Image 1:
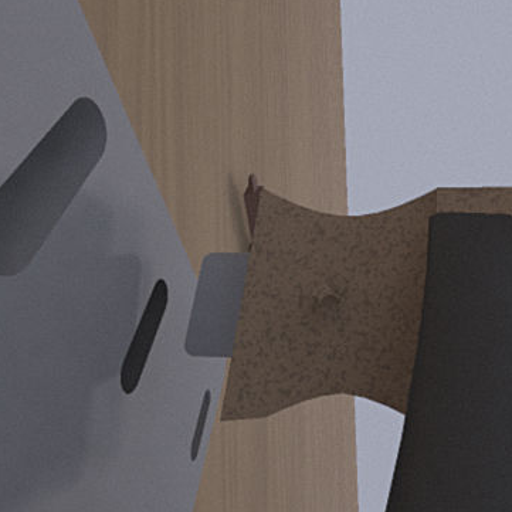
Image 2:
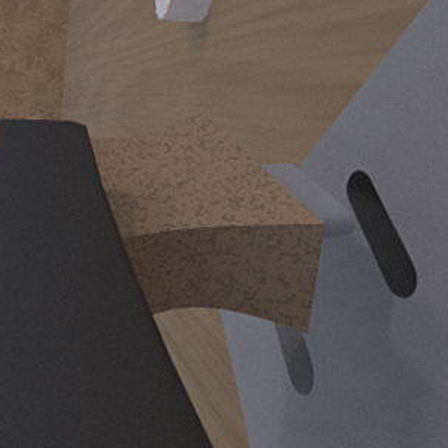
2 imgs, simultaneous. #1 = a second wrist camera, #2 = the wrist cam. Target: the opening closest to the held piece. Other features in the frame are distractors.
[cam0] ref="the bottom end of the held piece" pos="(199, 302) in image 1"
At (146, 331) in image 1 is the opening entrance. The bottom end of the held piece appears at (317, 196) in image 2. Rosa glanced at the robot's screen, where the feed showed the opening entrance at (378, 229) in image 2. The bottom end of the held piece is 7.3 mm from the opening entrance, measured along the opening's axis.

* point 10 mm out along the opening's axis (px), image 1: (207, 328)
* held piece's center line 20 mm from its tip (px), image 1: (307, 304)
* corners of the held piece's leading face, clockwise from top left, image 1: (204, 252), (214, 258), (194, 353), (182, 351)
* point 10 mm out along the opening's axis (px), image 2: (312, 224)
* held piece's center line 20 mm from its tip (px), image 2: (196, 207)
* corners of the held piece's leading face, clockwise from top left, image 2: (288, 160), (356, 216), (352, 238), (286, 180)
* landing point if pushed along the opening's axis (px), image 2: (363, 200)
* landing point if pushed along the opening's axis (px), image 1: (156, 304)

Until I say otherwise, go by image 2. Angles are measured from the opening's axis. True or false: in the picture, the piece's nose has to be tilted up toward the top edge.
False

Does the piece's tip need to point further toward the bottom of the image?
Yes

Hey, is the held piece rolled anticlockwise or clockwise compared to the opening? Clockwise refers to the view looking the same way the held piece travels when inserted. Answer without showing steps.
anticlockwise

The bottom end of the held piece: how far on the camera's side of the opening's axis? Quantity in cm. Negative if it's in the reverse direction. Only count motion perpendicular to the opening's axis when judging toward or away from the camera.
-0.3

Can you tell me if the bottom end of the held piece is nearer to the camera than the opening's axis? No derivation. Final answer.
no

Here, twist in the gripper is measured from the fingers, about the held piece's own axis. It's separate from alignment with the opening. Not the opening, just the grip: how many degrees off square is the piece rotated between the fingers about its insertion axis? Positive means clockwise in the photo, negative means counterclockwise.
-23.5°

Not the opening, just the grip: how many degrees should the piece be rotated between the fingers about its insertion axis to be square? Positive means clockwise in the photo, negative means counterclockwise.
23.5°

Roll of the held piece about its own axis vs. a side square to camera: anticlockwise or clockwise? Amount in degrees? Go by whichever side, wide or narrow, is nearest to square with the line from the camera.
clockwise, 35.0°

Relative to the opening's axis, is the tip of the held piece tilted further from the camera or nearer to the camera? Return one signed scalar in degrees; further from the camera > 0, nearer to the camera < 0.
0.9

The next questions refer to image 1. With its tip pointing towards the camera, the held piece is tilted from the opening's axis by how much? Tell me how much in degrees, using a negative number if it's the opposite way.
-9.2
